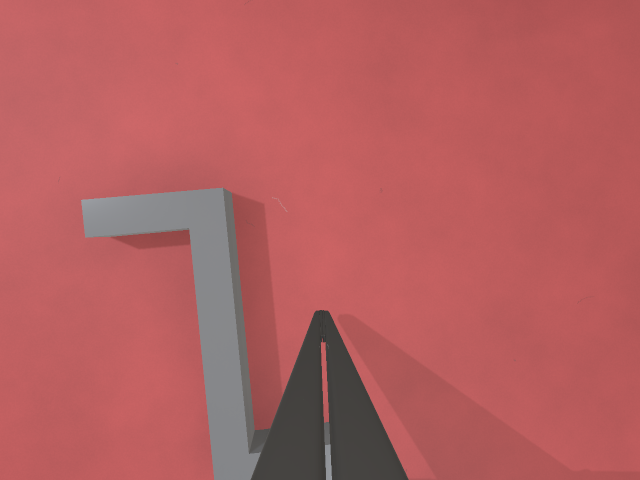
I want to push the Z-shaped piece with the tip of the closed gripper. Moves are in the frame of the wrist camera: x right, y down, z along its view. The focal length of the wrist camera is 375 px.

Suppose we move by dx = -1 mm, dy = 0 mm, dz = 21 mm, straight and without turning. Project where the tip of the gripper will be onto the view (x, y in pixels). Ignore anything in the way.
(320, 305)

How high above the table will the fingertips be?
-6 mm

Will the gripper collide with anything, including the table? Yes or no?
Yes
